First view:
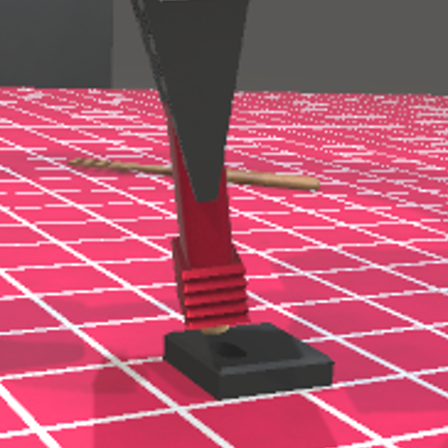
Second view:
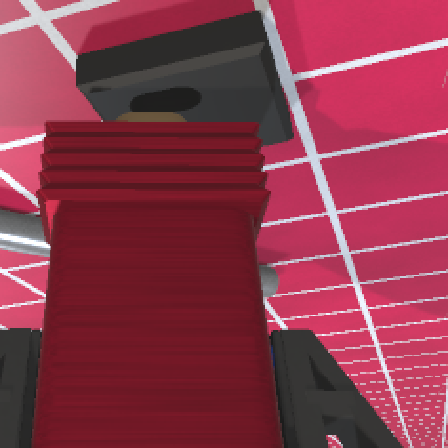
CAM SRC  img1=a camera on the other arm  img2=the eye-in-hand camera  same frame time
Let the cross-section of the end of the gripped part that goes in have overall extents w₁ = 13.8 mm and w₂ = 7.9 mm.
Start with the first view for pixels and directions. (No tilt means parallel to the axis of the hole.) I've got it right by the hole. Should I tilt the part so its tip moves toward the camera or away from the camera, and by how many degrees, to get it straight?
Tip toward the camera, 3°
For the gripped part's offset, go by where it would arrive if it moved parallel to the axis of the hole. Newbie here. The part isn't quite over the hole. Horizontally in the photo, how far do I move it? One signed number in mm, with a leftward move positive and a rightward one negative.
-4.1 mm
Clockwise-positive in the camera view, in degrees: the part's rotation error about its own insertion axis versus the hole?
20°
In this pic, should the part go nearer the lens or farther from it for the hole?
Farther
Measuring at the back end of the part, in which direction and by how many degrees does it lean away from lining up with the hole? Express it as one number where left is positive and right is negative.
+8°
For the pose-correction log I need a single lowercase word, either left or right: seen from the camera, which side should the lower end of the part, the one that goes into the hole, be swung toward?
left
